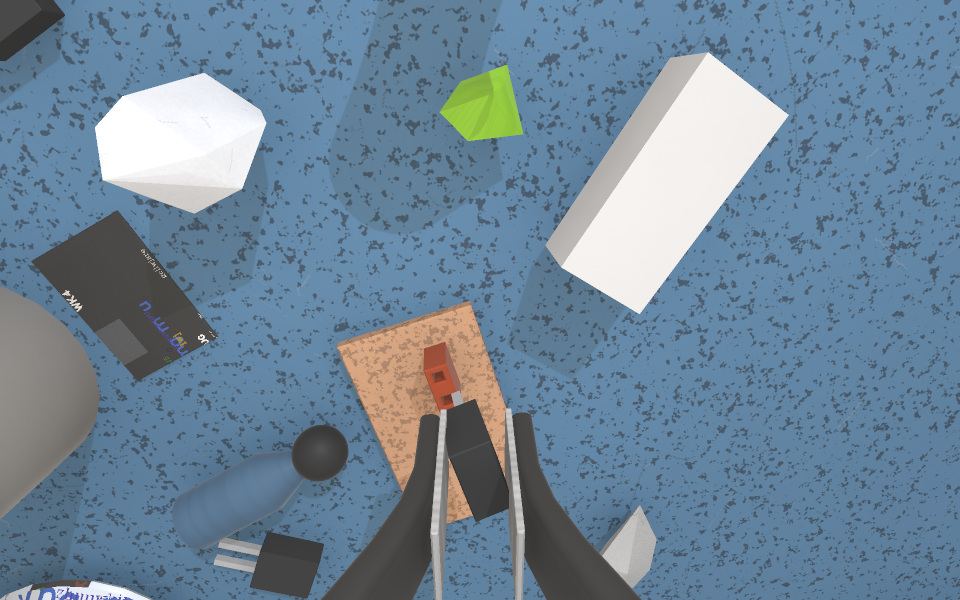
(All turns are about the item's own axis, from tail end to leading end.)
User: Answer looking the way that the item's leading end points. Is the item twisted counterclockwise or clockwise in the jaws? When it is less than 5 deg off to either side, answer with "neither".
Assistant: Counterclockwise
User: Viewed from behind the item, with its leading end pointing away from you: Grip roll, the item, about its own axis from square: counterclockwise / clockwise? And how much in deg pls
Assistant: Counterclockwise, 18 deg
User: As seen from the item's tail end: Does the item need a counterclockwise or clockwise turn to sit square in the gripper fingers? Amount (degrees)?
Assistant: Clockwise, 18 deg
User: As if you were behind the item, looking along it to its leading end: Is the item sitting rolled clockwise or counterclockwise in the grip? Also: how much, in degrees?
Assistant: Counterclockwise, 18 deg
